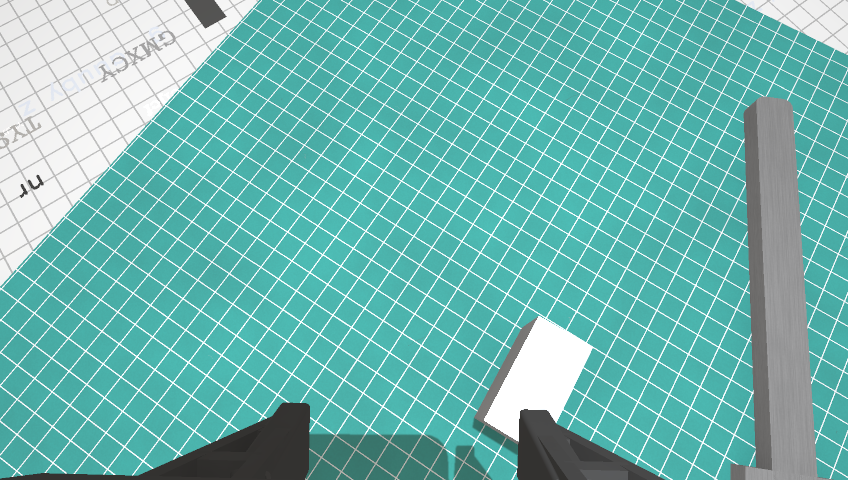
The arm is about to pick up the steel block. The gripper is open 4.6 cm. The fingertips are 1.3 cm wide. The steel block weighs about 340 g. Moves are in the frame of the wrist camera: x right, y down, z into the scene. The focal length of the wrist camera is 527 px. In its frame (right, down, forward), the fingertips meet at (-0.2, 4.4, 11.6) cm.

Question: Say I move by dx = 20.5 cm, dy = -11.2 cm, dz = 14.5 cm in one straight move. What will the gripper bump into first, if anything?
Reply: Nothing

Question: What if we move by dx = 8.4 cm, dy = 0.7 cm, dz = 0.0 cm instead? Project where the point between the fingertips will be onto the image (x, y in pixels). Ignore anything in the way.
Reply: (791, 471)

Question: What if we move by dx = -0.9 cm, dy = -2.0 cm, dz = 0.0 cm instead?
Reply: (373, 350)
